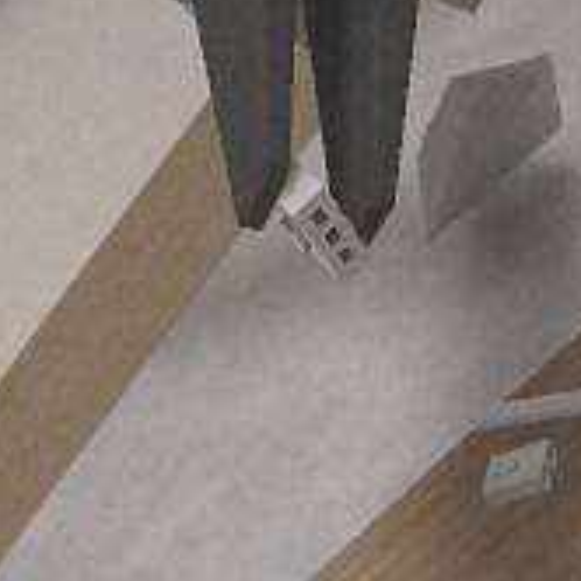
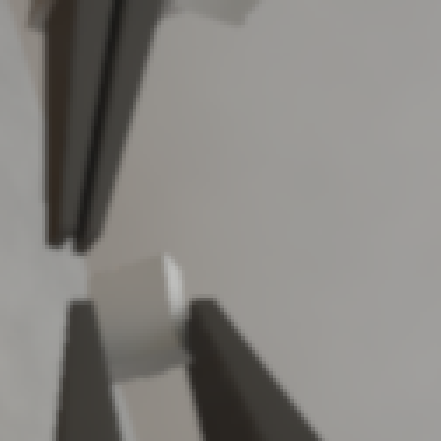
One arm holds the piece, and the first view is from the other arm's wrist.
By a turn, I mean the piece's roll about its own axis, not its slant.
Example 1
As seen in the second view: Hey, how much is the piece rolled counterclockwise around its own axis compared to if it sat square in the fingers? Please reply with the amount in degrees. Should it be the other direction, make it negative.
31.2

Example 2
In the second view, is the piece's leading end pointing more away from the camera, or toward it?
away
